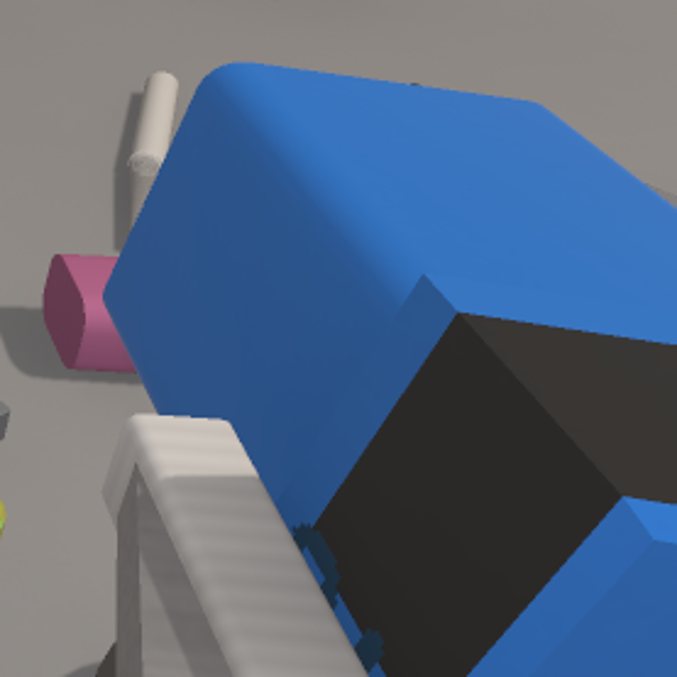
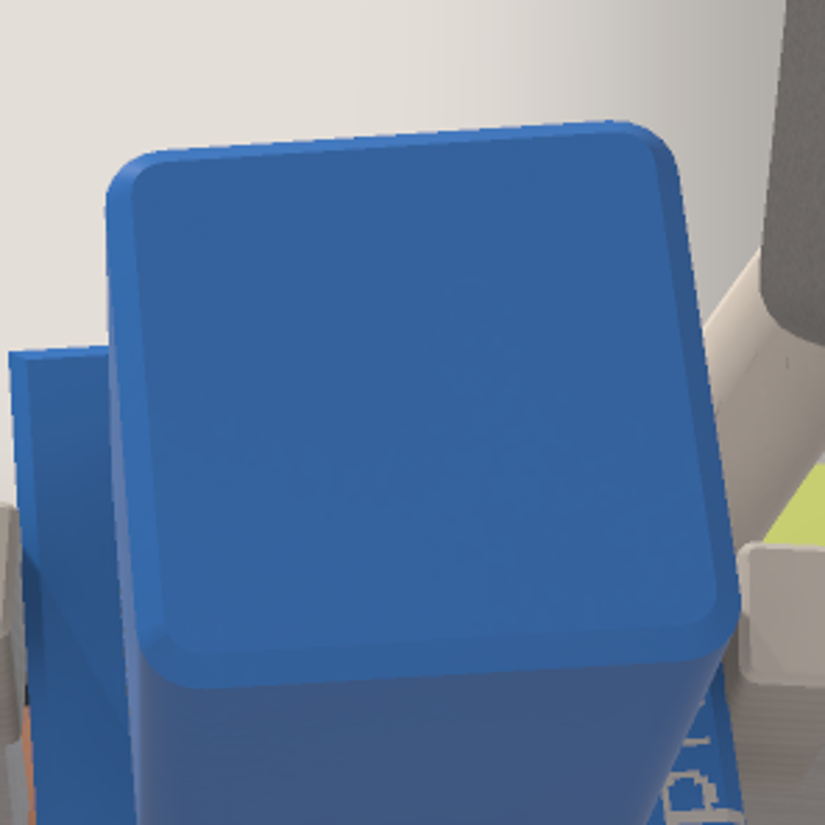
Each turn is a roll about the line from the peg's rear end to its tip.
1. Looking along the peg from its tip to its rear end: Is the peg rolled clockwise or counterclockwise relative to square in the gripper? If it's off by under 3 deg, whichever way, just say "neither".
counterclockwise
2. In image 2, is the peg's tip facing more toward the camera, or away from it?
toward
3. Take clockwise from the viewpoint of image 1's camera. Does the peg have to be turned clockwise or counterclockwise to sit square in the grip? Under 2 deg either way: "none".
counterclockwise
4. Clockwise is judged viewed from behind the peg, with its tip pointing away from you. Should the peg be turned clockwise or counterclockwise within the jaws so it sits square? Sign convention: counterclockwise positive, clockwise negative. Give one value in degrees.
7.1
